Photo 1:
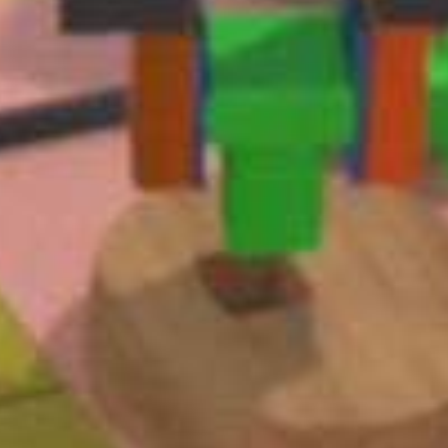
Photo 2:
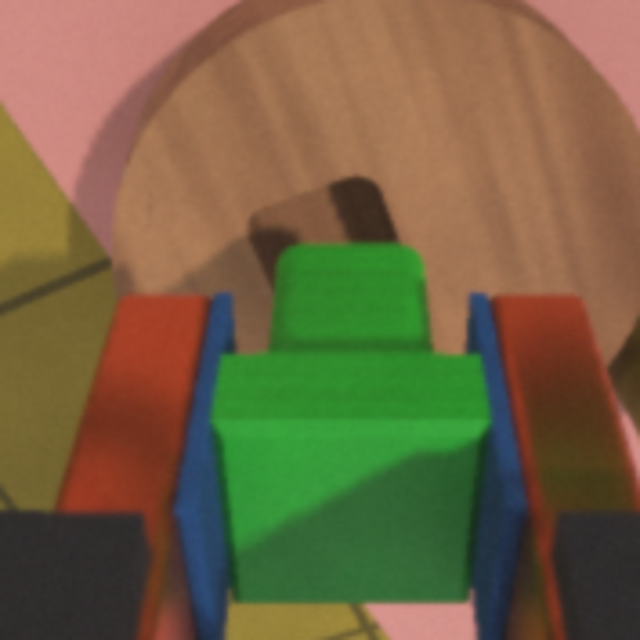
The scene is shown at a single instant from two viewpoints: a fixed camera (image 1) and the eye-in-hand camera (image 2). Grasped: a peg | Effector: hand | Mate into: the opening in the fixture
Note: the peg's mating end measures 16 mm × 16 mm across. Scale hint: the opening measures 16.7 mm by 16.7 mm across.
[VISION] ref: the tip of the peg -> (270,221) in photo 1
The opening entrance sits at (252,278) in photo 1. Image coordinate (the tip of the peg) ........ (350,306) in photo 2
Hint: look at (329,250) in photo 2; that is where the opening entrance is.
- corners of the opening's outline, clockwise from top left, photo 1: (185,256), (279,240), (320,301), (225,318)
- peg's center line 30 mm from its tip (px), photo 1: (274,70)
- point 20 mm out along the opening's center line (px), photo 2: (342,341)
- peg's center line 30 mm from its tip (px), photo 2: (350,493)
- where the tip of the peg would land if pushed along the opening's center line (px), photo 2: (342,254)
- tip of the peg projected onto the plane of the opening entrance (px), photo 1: (262,281)

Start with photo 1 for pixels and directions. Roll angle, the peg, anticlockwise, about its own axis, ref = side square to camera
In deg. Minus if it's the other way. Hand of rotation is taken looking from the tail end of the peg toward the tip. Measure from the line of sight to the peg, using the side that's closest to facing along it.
5

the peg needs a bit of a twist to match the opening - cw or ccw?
ccw

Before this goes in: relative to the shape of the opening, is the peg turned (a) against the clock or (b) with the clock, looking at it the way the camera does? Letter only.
b

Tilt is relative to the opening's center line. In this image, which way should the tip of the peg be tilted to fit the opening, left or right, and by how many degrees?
Left, 5 degrees

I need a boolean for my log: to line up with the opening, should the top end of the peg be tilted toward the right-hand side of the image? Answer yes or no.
yes

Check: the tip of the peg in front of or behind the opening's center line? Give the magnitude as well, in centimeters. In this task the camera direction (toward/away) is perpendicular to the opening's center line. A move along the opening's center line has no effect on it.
in front, 0.04 cm

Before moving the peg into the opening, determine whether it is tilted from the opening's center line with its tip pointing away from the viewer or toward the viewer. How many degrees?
away, 3°

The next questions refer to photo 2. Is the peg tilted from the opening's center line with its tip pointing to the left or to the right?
right

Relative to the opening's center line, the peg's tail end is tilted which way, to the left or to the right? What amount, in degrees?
left, 5°

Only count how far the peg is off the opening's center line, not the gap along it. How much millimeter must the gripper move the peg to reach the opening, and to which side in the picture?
1.4 mm to the left

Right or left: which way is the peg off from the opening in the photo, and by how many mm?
Right, 1.4 mm
